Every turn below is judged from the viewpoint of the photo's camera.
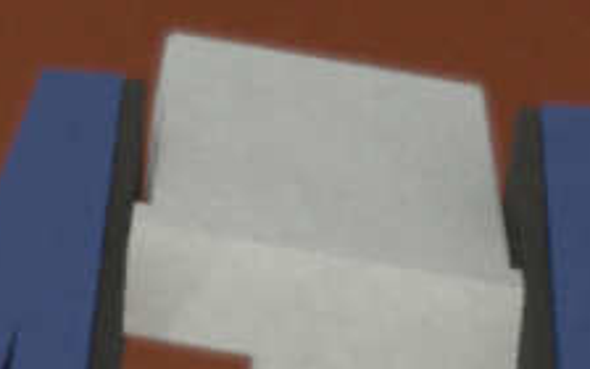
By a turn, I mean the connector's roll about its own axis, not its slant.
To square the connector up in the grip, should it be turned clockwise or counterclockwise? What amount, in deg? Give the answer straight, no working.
7 degrees counterclockwise
